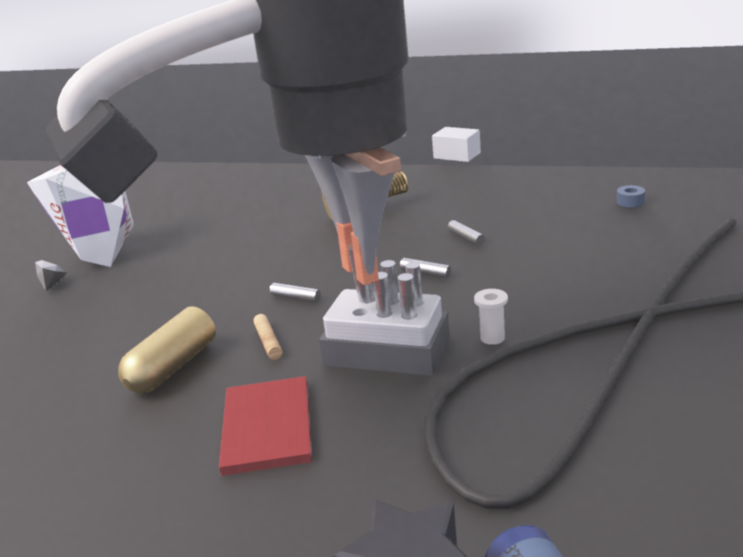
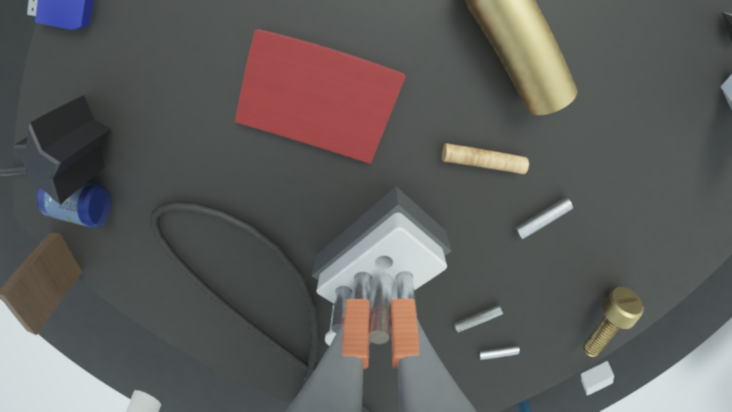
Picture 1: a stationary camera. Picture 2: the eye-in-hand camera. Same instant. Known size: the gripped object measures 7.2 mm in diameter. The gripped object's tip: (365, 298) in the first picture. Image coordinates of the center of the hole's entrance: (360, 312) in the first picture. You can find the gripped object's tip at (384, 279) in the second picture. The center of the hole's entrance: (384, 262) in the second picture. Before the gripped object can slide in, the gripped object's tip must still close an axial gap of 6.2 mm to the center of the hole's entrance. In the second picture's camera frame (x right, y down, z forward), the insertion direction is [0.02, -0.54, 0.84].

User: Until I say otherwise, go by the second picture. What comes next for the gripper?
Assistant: Swing the gripped object's rear end 4.6° to the right and 5.8° away from the viewer, pivoting on its leading end. Shift the gripped object 3.9 mm toward the viewer. Then push it straight in.
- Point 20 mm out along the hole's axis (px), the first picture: (355, 276)
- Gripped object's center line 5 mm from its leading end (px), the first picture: (364, 290)
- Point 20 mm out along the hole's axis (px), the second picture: (385, 299)
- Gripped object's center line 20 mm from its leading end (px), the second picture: (380, 315)
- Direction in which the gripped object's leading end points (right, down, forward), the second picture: [0.11, -0.45, 0.88]
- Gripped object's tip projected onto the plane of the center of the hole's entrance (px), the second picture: (384, 269)
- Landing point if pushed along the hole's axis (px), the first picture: (366, 309)
